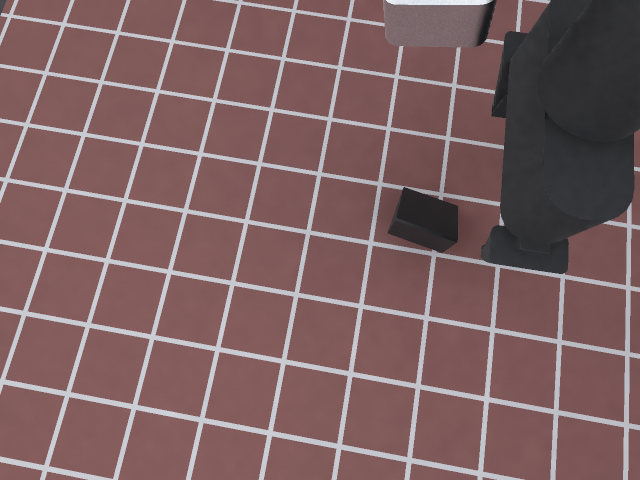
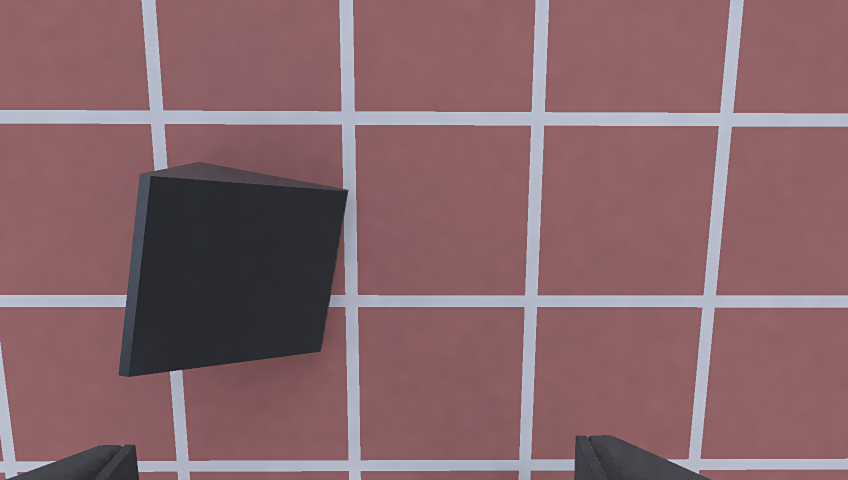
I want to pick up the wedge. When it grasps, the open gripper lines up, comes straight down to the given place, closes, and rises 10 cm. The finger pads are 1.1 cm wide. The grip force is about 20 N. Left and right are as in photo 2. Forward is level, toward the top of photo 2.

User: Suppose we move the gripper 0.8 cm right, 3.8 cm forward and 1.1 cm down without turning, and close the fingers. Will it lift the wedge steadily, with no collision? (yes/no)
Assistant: no
